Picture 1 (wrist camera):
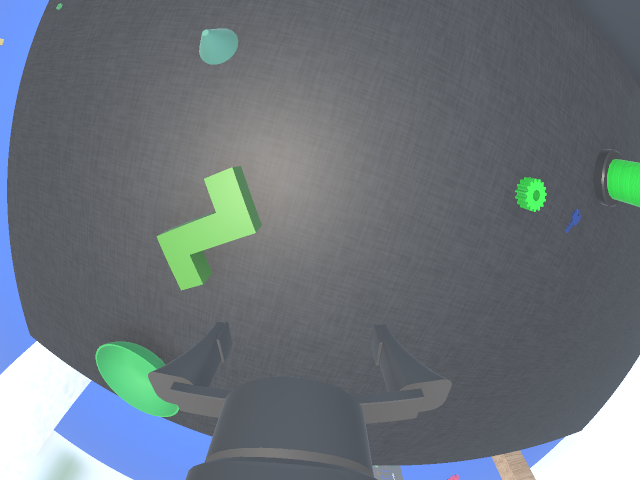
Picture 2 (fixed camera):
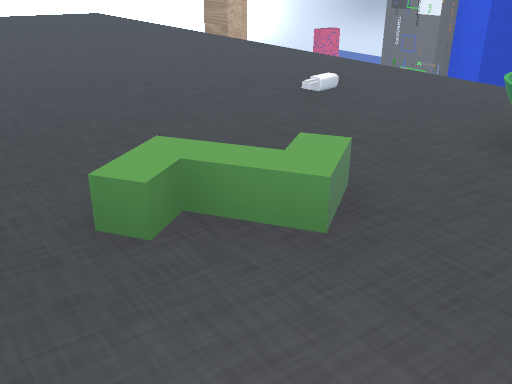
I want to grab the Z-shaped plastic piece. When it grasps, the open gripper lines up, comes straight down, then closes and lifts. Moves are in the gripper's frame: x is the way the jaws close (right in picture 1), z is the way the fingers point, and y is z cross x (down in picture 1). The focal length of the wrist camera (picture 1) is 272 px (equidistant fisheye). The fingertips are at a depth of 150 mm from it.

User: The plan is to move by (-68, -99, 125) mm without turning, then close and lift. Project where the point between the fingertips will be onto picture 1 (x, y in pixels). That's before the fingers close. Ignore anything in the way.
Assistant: (235, 159)

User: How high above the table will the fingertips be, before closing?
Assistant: 11 mm

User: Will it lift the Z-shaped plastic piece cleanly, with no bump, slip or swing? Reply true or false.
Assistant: false

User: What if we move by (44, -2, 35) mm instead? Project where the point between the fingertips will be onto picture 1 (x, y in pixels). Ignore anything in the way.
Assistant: (366, 302)

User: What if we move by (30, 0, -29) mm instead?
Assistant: (357, 370)

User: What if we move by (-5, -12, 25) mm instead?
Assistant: (294, 297)

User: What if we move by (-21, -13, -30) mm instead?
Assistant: (252, 350)
